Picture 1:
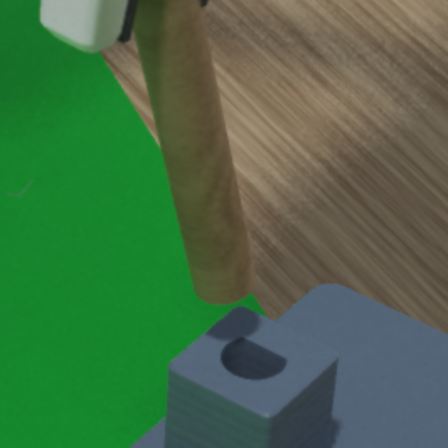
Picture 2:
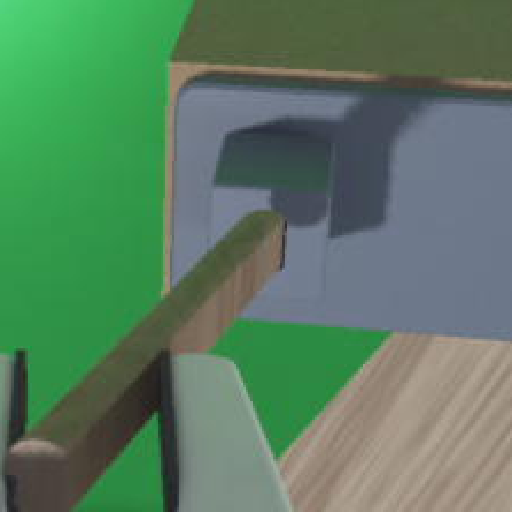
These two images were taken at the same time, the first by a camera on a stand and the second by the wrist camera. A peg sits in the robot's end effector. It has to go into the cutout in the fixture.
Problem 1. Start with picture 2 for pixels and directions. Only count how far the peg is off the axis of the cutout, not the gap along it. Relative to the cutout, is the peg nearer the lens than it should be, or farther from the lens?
Nearer

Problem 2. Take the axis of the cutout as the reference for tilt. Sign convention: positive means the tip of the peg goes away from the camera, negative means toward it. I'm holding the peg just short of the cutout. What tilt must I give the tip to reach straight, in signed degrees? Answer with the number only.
-4

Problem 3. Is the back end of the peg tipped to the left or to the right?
left

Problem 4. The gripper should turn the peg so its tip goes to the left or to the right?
So the tip goes to the left.

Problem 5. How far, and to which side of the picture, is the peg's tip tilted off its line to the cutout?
13° to the right
